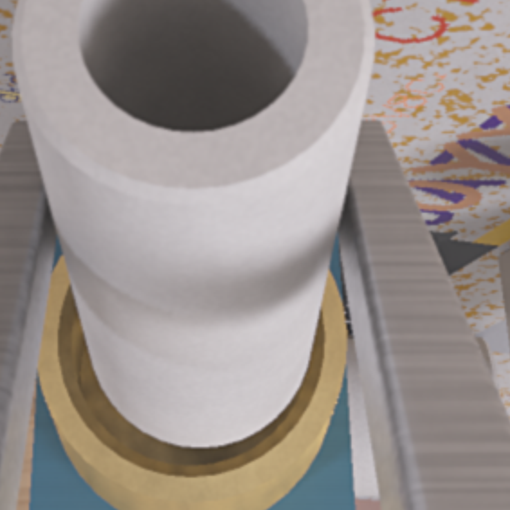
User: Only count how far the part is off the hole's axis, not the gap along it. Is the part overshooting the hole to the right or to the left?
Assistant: right
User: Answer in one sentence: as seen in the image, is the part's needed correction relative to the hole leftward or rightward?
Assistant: Its needed correction is leftward.
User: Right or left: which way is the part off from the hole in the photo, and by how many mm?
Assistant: Right, 1.4 mm
